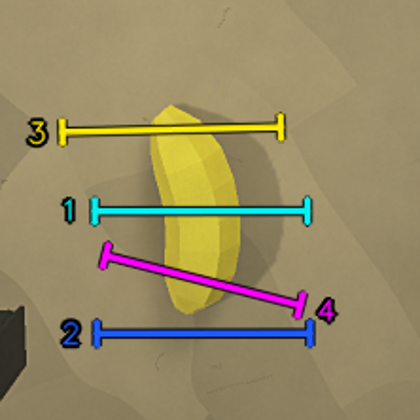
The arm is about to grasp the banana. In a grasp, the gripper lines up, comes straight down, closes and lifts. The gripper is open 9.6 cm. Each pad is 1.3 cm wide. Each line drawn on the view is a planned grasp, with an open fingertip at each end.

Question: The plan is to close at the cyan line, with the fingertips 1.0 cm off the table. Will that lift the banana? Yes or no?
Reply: Yes
